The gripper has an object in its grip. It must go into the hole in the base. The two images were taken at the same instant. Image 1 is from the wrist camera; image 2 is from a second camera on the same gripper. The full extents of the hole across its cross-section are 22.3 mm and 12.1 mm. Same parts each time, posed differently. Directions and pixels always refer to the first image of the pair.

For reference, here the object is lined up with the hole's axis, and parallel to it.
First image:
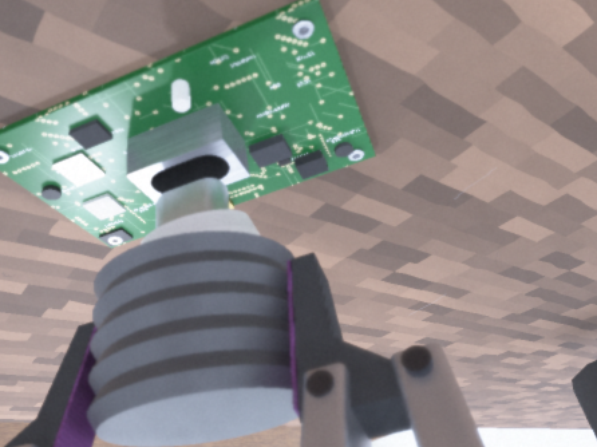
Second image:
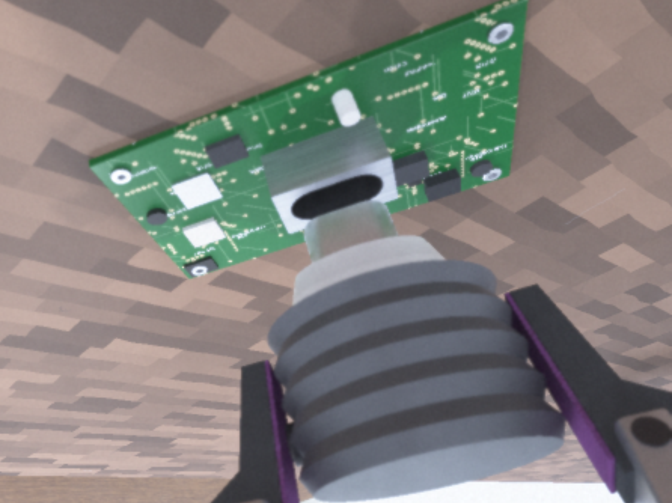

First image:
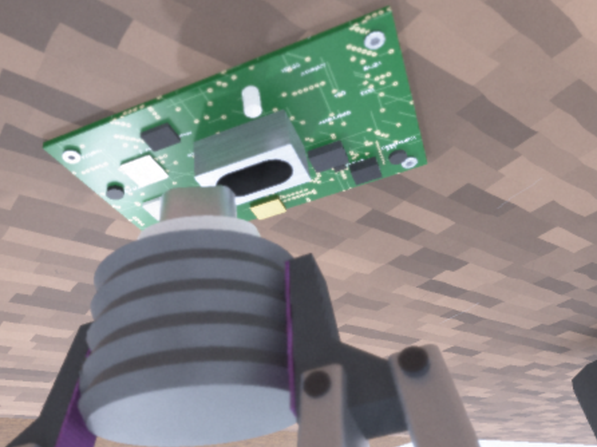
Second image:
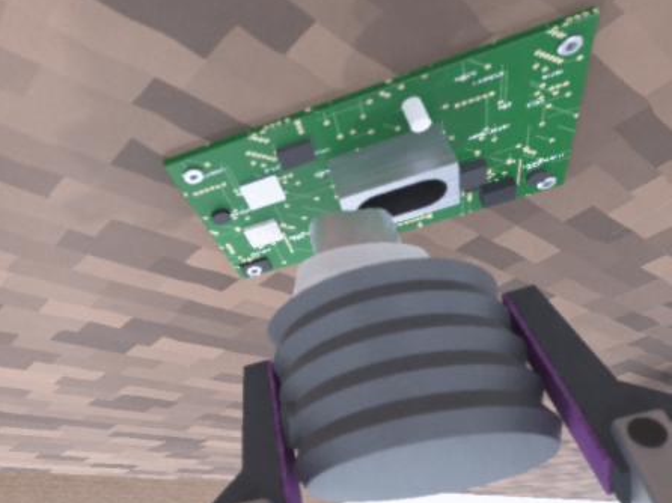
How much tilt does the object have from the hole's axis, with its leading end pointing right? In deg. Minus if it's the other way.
1
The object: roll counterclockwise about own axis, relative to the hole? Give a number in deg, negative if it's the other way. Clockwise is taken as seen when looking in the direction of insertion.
-23
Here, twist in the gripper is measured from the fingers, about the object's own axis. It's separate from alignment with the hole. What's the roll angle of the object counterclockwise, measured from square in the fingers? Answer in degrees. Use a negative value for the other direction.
-23
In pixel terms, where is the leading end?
(197, 197)
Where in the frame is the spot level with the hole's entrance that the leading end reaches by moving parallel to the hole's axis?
(197, 177)

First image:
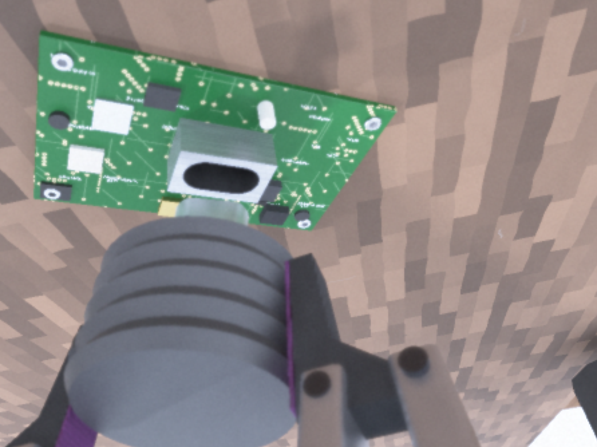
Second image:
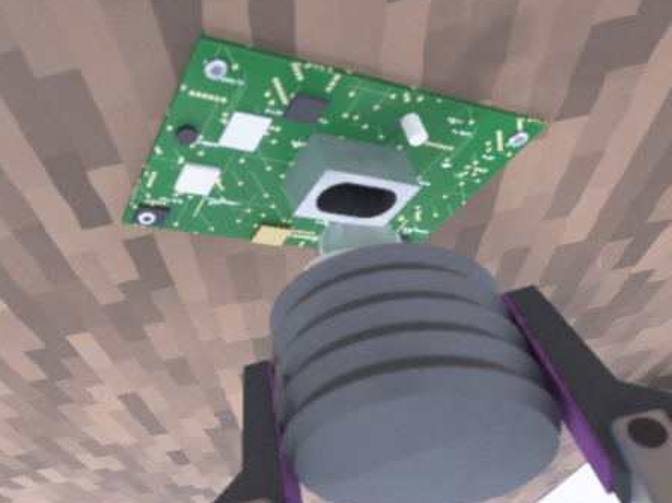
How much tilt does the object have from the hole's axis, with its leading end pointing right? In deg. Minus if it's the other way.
8
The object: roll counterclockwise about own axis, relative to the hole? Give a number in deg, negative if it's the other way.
13
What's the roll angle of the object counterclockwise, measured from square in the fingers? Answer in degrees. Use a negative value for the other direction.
-29
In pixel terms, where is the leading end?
(212, 211)
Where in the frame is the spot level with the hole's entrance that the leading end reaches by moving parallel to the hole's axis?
(210, 178)

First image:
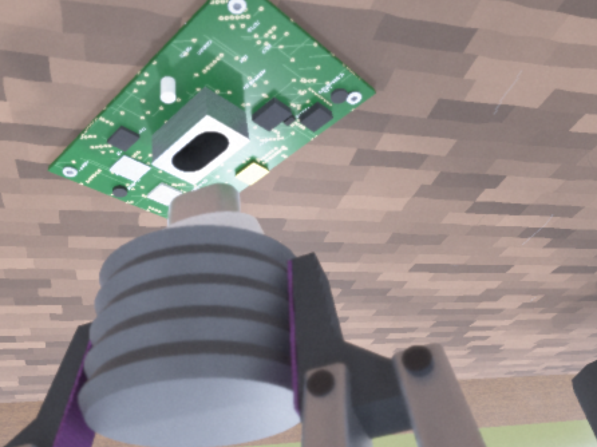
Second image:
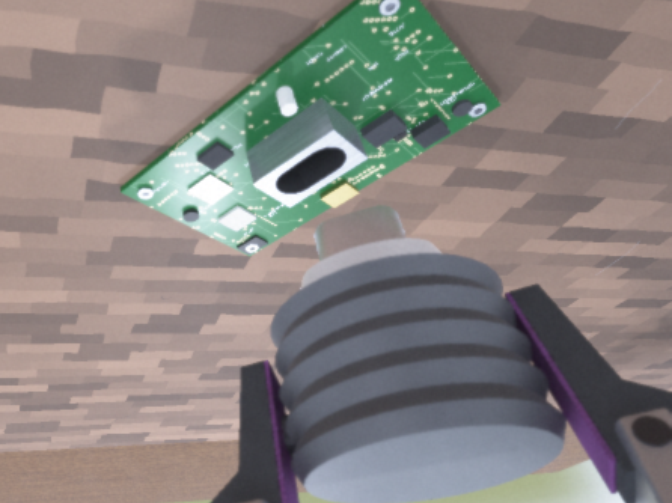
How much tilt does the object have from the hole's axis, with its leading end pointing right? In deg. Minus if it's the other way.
4
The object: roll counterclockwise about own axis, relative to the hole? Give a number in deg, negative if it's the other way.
-23
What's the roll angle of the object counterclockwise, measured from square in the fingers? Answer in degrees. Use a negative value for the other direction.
0
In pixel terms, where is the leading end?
(204, 199)
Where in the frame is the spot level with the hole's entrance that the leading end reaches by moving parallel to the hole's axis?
(199, 119)
